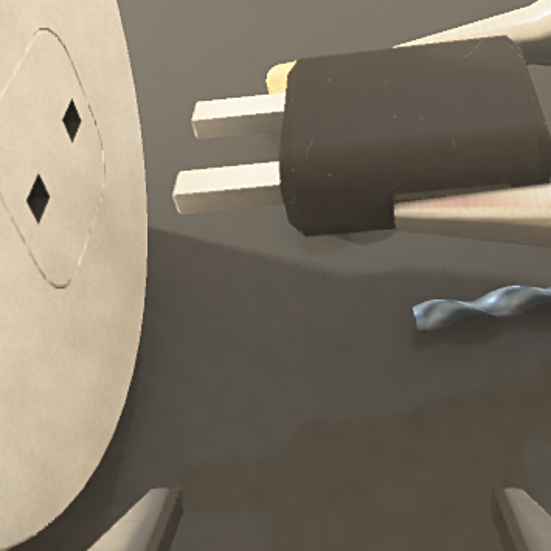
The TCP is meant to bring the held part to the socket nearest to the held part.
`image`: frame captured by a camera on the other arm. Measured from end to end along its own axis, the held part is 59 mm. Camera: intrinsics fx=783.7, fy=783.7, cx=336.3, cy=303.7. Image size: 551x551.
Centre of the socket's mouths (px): (56, 157)
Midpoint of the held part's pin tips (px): (186, 154)
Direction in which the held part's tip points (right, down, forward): [-0.99, 0.08, 0.09]
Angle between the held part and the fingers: 0°
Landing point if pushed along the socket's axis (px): (78, 165)
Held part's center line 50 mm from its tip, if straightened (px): (476, 125)
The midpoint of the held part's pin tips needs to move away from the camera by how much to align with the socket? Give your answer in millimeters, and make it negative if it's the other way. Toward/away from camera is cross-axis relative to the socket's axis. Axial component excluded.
-9
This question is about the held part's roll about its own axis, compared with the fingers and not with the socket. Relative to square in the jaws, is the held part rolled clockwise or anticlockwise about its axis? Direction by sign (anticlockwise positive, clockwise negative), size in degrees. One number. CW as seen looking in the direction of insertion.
-4
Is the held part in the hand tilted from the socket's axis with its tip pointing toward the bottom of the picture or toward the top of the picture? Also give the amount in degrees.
0°
